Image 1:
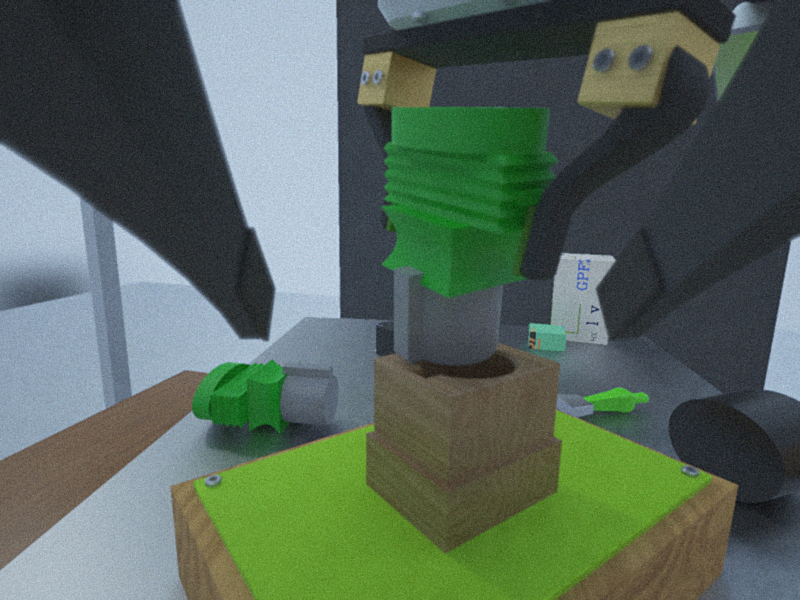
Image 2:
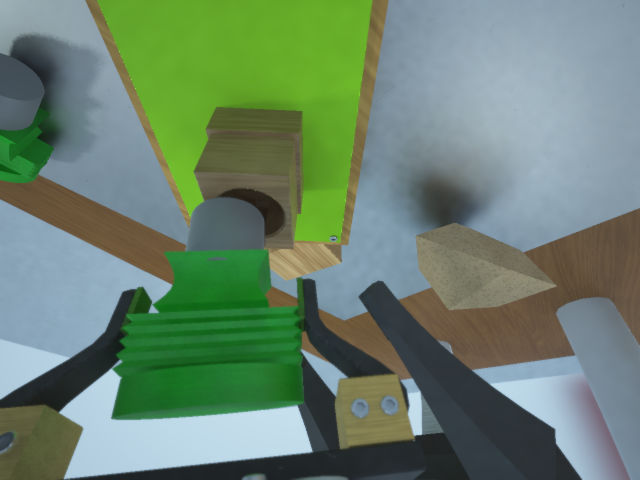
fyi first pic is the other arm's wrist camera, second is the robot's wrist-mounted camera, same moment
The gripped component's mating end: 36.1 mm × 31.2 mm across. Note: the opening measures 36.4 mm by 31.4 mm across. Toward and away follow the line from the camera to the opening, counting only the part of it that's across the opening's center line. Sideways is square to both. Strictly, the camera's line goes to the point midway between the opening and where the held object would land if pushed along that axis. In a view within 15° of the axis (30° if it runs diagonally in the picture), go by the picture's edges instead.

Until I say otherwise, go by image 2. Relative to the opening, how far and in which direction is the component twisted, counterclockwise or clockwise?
It's twisted 4° clockwise.
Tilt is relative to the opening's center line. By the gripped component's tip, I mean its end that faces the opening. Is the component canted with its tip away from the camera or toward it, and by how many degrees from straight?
Tip toward the camera, 3°
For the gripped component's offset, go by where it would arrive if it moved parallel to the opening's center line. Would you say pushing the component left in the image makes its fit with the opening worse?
Yes
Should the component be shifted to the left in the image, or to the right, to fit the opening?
It should be shifted to the right.
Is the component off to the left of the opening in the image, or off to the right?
It's off to the left.
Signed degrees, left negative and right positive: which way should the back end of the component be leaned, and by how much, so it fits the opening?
-9°
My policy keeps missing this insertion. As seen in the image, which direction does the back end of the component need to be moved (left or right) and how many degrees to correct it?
Left, 9 degrees
